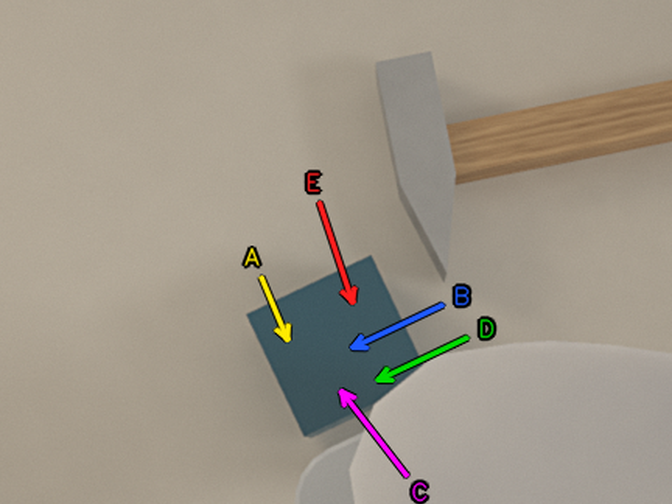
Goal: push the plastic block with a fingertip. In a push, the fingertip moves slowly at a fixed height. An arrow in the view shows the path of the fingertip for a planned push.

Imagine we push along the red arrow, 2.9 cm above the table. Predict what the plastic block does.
It slides, and turns clockwise by about 10° (seen from above).
